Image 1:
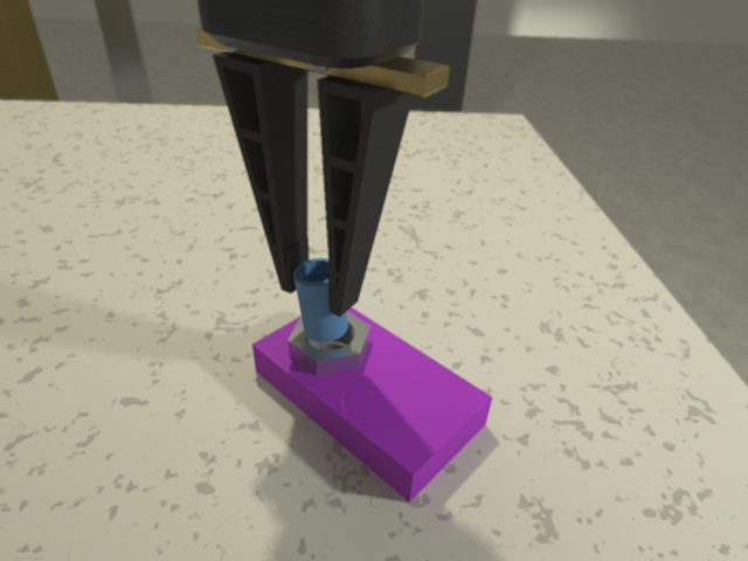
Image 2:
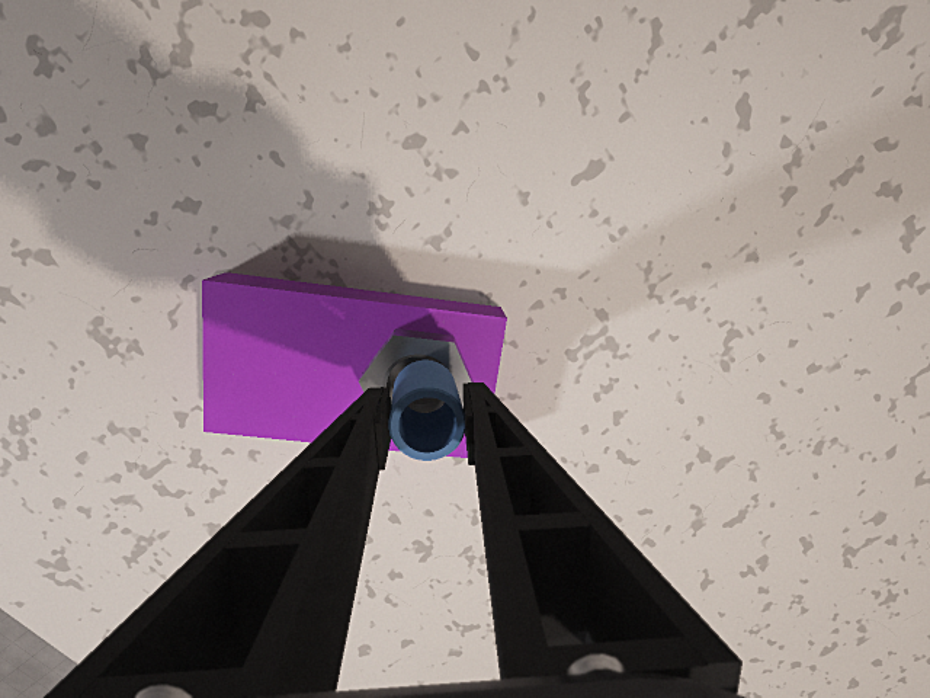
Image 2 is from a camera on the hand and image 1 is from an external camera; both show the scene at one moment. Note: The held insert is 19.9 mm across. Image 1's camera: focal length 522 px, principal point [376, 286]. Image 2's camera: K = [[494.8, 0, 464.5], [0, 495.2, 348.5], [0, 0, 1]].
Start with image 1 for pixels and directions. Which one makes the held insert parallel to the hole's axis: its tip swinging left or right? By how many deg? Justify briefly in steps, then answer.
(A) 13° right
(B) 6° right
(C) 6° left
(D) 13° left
Tip at [325, 326]
30 mm back along its center line: [317, 273]
If it were straight, that would be at [324, 272]
The difference has a component of 7.1 px left
At about 2.41 px/mm, that's 7.1 / 2.41 = 2.9 mm
Its rear end leans asin(2.9 / 30) = 6° that way, so its tip points right
Answer: C
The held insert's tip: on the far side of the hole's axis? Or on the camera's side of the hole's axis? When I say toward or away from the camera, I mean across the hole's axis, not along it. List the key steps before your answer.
Image 1: tip at [325, 326], hole at [329, 332]
Image 2: tip at [425, 390], hole at [418, 387]
Let g be the gap along the axis, d the offset away from image 1's camera, and s the offset to the right in image 1
s ≈ -1.8 mm
In image 1 it looks 2.8 mm out along the axis: 0.75 g + 0.66 d = 2.8
In image 2 it looks 2.3 mm across the axis (right is positive): 0.75 d - 0.67 s = 2.3
Solving: g = 2.4 mm, d = 1.5 mm
Answer: Far side
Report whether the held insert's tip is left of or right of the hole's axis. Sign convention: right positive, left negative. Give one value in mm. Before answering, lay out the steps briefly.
Tip at [325, 326], hole at [329, 332]
Gap along the axis ≈ 2.4 mm
Pushed straight in, it lands at [326, 330]
Its miss has a component of 3.9 px left
Scale that way ≈ 2.22 px/mm
Offset = 3.9 / 2.22 = 1.8 mm
Answer: -1.8
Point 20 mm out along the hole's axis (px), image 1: [329, 297]
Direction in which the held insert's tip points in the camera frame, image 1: [0.05, 0.78, 0.62]
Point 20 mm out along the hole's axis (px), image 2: [415, 413]
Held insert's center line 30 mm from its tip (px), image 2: [427, 423]
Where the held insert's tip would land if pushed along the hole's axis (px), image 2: [425, 387]
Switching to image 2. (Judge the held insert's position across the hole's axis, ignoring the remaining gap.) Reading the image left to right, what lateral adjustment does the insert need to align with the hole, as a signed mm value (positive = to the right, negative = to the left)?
-2.3 mm
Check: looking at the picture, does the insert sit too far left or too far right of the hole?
Too far right
